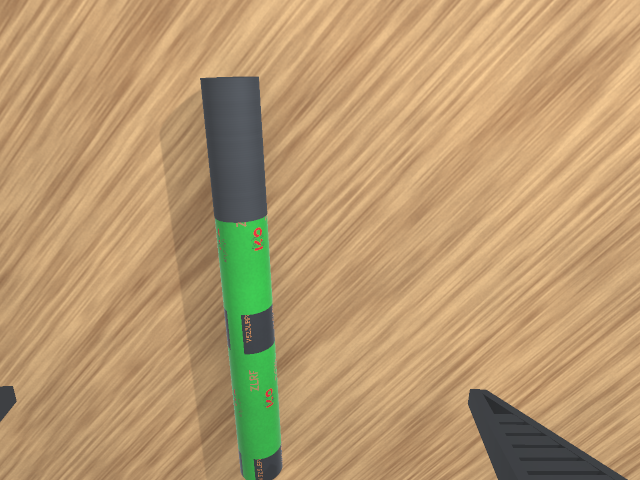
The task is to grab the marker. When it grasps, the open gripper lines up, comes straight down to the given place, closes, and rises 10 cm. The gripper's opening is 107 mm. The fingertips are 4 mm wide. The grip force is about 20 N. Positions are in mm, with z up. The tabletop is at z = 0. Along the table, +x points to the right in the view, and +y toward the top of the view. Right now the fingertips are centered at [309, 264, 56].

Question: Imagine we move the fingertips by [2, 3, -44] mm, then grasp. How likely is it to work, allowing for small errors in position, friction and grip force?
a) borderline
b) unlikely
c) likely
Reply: a

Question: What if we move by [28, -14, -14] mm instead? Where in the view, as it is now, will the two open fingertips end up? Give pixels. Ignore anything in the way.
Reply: [161, 400] and [550, 403]

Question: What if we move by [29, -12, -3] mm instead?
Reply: [147, 423] and [572, 425]

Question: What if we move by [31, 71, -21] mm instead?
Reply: [139, 70] and [612, 76]
